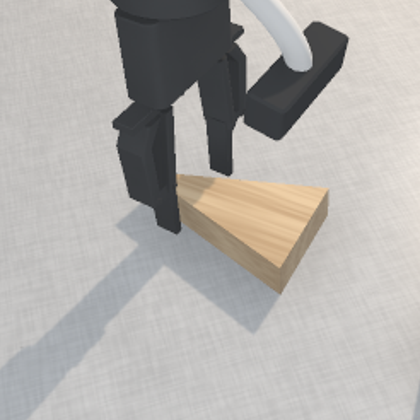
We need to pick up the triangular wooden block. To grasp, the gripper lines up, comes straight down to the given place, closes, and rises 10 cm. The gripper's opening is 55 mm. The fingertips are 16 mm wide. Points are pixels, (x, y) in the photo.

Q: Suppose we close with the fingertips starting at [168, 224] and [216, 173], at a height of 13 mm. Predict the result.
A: It's held firmly, and lifts cleanly.
